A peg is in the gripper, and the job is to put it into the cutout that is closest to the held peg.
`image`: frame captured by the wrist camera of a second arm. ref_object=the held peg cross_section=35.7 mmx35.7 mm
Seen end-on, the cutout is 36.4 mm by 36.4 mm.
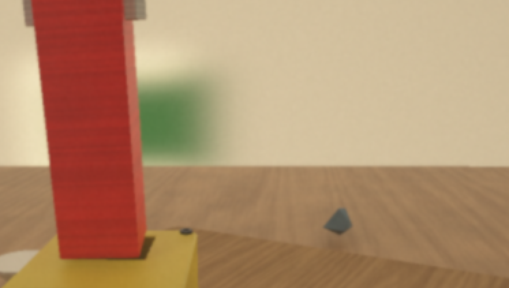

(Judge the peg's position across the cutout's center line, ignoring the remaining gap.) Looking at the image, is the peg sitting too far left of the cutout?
Yes

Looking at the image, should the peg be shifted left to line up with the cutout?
No

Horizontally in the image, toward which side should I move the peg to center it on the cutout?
The right.

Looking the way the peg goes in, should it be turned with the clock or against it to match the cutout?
With it

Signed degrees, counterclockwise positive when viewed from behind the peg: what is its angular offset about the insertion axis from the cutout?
+3

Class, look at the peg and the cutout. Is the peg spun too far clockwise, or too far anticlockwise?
anticlockwise

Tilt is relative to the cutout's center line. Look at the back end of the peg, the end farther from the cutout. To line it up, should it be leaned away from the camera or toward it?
Away

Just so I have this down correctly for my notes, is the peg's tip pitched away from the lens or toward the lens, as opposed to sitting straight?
Away

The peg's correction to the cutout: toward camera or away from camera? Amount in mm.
Away from camera, 5.1 mm.

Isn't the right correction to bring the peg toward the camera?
No

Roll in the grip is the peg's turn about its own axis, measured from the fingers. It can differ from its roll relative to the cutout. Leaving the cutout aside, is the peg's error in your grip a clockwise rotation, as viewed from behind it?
No

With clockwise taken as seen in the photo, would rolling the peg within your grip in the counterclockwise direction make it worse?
Yes
